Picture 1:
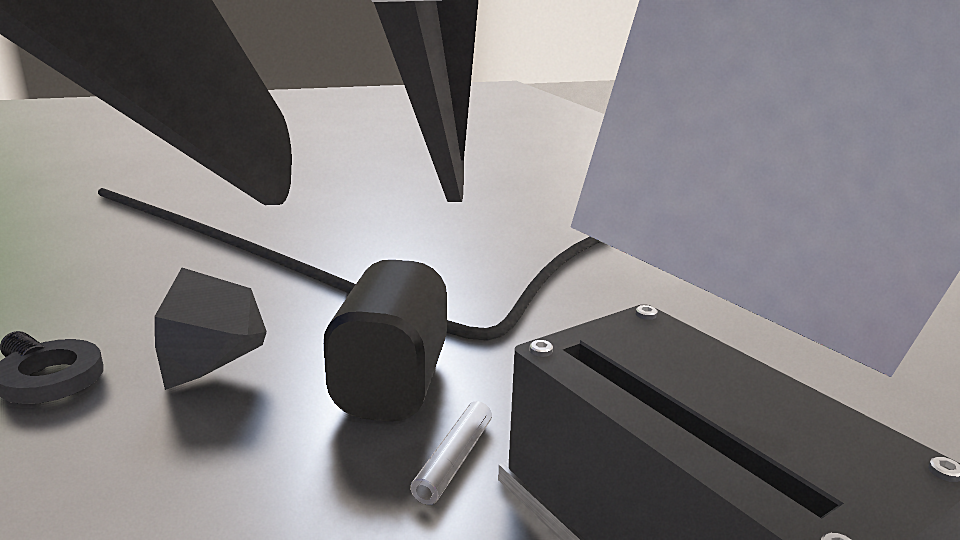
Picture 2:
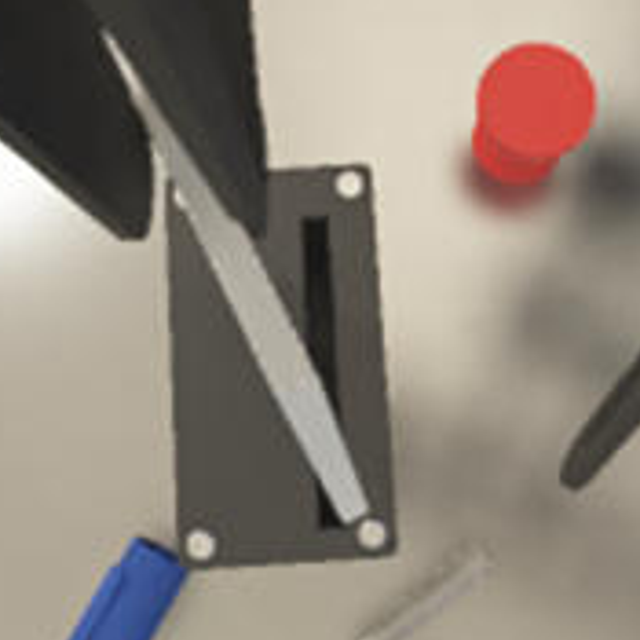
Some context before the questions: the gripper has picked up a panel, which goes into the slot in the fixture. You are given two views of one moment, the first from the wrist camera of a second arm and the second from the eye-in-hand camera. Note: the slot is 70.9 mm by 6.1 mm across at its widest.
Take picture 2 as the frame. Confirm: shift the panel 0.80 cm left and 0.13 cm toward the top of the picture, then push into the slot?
Not yet. That move goes the wrong way. Swing the panel's tail end 5° right and 12° toward the bottom of the picture, pivoting on its bottom. Twist it 23° clockwise, as seen from its tail end. Move the panel 0.80 cm right and 0.13 cm toward the top of the picture. Then slide it straight in.
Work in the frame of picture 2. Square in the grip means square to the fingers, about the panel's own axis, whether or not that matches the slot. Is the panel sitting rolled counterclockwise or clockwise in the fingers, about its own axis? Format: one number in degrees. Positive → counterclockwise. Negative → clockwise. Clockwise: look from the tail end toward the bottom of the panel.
26
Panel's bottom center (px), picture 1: (719, 291)
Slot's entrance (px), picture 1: (678, 413)
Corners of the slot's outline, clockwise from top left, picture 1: (562, 347), (579, 341), (839, 502), (820, 515)
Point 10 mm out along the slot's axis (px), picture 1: (685, 373)
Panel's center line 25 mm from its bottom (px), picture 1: (767, 184)
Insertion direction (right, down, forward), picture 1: [-0.03, 0.92, 0.40]
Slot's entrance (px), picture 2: (323, 369)
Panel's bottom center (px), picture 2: (279, 360)
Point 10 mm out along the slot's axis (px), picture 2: (322, 363)
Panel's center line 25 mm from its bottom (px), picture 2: (257, 314)
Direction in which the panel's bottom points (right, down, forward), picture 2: [0.08, 0.34, 0.94]
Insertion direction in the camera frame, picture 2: [0.00, 0.15, 0.99]
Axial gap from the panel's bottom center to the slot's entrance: 2.70 cm
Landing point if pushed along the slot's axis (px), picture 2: (288, 374)
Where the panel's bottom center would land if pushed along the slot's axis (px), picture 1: (700, 400)
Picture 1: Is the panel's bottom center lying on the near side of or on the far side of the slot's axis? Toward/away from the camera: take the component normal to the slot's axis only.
Far side
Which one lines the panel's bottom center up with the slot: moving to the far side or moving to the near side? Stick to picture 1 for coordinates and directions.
Near side
